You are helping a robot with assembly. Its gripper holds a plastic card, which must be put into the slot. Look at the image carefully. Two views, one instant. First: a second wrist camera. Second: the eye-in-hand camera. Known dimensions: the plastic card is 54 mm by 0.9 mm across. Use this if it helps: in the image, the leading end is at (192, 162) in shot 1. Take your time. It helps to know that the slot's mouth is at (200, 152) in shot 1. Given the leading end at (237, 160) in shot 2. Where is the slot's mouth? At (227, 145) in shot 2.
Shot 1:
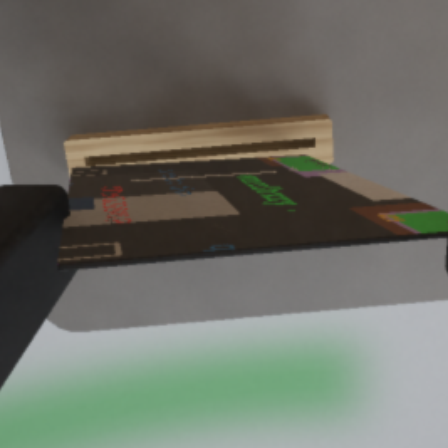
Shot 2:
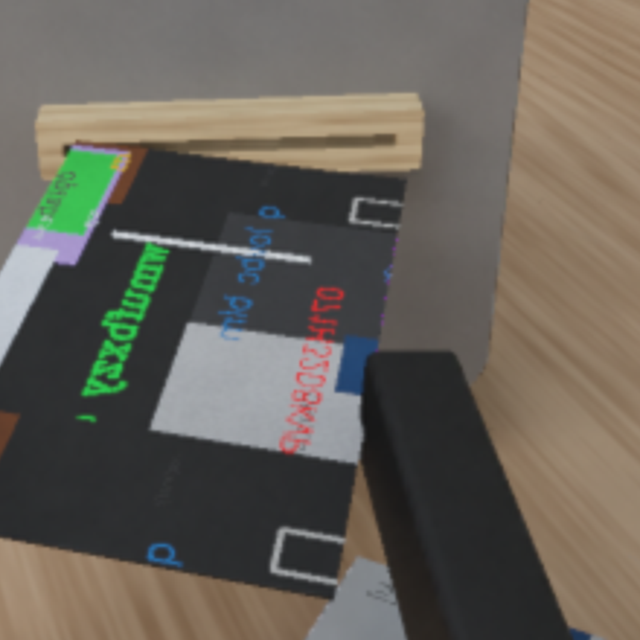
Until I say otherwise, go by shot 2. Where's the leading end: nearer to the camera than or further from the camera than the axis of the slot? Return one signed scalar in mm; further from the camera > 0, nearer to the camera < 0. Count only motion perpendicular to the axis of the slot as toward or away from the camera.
-0.7

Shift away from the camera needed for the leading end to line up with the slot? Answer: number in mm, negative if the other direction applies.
0.7

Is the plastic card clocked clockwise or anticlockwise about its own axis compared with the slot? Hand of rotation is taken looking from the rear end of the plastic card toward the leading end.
clockwise

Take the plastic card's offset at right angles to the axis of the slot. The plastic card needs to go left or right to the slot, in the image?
Left

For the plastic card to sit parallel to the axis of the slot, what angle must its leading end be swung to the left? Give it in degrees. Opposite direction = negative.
11

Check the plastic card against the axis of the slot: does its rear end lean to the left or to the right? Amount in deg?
11° left

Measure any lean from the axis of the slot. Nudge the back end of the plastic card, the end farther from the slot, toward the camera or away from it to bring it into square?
Toward the camera

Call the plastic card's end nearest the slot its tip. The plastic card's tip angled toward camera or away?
toward
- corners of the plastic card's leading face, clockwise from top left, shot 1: (78, 167), (299, 154), (299, 158), (78, 171)
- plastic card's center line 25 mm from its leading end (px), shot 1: (209, 177)
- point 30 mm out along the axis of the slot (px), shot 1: (194, 184)
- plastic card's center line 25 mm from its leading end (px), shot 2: (205, 247)
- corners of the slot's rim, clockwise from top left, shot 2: (62, 144), (396, 133), (395, 146), (63, 157)
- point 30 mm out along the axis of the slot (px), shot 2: (227, 231)
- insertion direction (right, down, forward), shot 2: [0.06, -0.55, 0.83]
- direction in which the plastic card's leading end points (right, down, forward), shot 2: [0.25, -0.62, 0.75]
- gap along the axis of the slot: 7.4 mm
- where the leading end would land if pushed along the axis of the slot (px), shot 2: (236, 141)
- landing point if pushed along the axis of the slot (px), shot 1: (194, 155)
